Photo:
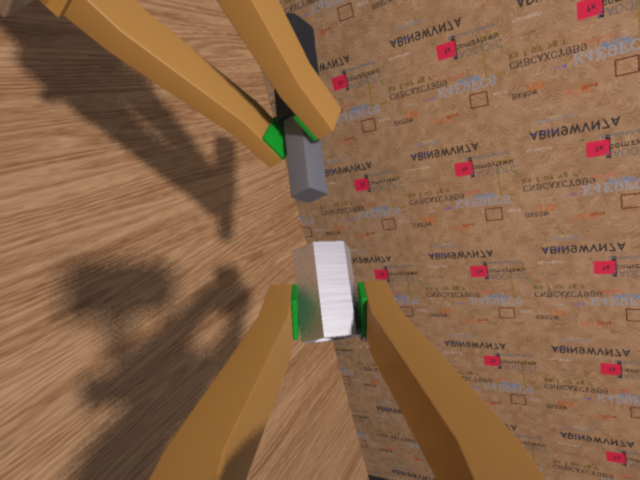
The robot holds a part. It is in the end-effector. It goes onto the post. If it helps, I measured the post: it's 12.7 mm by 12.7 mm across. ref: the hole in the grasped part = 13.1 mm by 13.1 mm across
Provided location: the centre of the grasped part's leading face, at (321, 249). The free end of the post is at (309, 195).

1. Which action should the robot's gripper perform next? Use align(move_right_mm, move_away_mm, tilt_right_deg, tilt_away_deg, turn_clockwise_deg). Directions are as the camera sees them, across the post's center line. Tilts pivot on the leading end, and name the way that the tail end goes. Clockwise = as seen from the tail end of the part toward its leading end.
align(-2.6, 2.8, 0, 0, 33)
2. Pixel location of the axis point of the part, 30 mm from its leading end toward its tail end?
(329, 317)
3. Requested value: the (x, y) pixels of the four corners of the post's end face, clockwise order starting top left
(290, 197), (309, 187), (328, 193), (309, 203)
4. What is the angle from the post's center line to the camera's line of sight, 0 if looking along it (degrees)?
66.3 deg
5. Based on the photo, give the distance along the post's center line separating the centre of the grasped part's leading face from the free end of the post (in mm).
27.3 mm
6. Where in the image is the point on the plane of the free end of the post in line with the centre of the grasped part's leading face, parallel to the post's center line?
(314, 192)
